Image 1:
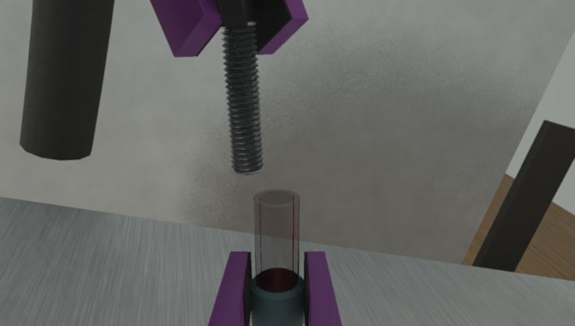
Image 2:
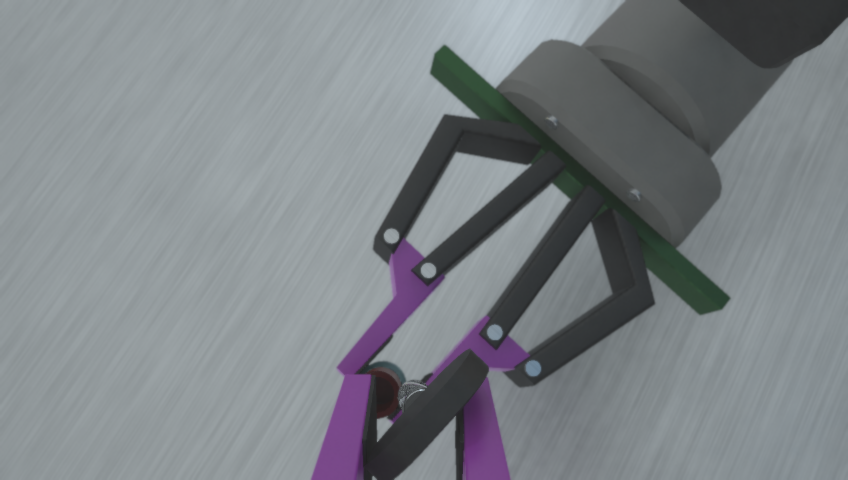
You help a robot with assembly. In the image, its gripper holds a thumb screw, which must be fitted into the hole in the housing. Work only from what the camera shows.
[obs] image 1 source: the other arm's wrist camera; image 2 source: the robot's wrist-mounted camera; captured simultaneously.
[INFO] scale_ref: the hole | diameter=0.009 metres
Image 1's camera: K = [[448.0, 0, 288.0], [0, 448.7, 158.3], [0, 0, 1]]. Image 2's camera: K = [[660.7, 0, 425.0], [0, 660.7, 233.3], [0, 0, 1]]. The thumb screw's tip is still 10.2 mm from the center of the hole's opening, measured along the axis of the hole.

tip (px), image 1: [248, 169]
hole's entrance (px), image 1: [276, 197]
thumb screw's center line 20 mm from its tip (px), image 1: [242, 86]
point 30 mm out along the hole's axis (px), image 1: [275, 82]
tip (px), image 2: [413, 395]
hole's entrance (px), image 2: [376, 394]
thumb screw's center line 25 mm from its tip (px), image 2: [420, 405]
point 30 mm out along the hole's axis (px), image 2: [369, 405]
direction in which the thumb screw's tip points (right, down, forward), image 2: [-0.07, 0.16, 0.98]
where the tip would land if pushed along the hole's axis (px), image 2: [413, 392]
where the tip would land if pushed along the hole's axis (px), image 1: [249, 208]
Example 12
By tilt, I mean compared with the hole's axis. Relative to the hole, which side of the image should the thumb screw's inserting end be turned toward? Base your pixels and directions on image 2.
Right
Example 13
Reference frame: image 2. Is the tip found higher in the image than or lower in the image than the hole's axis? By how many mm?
0.5 mm higher
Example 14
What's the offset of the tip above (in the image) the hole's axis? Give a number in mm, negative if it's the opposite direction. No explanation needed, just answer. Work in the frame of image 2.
0.5
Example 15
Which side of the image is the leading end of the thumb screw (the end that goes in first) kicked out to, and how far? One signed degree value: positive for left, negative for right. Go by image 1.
-2°
